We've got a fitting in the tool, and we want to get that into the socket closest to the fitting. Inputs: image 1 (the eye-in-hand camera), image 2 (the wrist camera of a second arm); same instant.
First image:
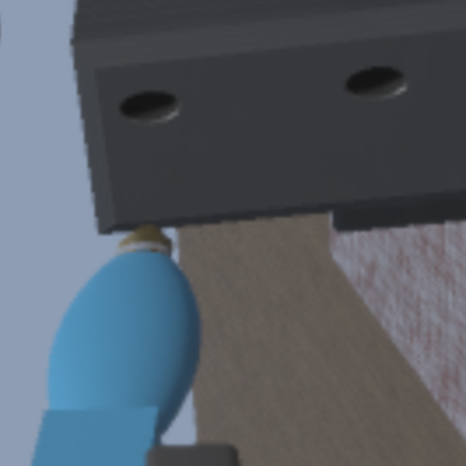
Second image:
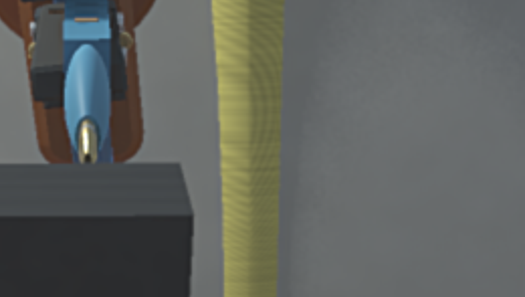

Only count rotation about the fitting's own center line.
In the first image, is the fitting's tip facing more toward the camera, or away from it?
away

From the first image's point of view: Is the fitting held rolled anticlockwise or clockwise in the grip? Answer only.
anticlockwise

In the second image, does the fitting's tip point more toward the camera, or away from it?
toward

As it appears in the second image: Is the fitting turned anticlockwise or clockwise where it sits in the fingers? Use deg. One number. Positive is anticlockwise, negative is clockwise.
-6
